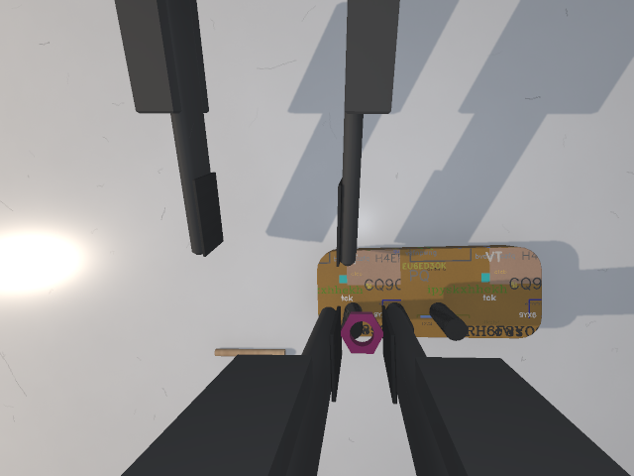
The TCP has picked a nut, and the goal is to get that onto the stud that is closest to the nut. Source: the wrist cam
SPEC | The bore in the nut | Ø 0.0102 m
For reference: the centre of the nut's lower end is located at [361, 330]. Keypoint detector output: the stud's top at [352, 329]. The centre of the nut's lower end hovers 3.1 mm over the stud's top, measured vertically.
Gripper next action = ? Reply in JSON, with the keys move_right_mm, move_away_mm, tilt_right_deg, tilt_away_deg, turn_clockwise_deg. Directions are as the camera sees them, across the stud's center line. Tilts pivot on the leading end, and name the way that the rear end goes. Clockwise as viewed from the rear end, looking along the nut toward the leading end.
{"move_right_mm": -4.3, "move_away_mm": 0.9, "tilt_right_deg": 0, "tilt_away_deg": 8, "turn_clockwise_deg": 0}
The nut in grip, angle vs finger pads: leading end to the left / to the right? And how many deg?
0°
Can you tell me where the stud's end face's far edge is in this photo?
[351, 339]
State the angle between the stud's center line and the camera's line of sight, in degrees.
18°
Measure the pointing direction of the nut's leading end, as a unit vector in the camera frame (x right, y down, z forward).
[0.13, 0.09, 0.99]
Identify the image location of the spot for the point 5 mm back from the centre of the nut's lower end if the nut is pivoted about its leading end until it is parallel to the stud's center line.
[361, 333]
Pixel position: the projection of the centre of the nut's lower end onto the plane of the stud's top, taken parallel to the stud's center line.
[361, 327]
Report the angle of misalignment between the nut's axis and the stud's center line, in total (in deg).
8°
